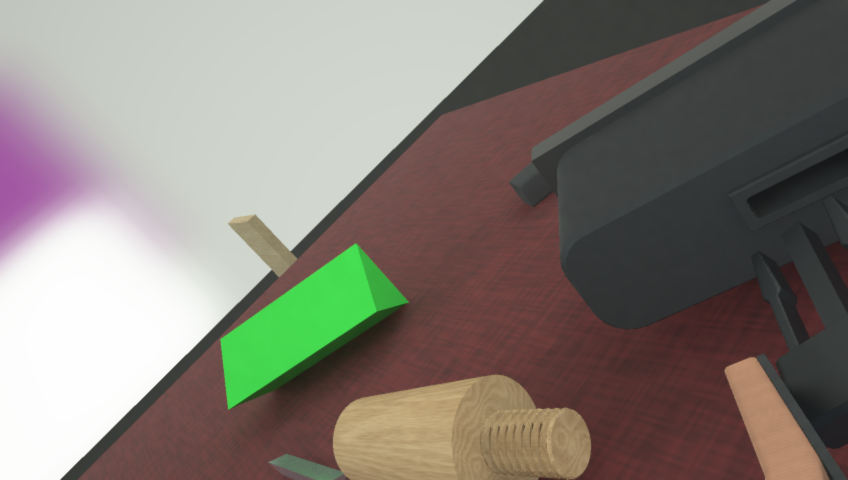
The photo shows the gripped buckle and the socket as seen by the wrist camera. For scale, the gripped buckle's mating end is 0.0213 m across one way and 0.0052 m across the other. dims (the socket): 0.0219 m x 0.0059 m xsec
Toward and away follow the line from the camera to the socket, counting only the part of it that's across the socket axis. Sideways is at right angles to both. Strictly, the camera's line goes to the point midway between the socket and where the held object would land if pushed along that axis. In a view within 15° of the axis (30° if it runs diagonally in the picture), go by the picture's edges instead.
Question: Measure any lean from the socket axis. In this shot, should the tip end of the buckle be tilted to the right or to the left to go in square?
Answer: It should be tilted to the left.
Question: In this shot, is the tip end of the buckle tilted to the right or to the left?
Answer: It's tilted to the right.
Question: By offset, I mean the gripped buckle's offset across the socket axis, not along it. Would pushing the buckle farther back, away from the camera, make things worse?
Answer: Yes
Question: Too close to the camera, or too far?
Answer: Too far.
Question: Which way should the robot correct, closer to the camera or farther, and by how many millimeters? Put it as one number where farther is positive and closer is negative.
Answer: -4 mm
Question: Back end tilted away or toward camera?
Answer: away
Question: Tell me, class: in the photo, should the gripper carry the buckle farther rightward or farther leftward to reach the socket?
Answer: It should carry it farther rightward.
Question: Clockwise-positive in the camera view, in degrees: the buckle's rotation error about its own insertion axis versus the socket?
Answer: -20°
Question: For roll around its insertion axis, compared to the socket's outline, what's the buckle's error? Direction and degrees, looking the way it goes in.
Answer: Counterclockwise 20°
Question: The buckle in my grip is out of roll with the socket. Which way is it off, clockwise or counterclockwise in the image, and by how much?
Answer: Counterclockwise, by 20°.
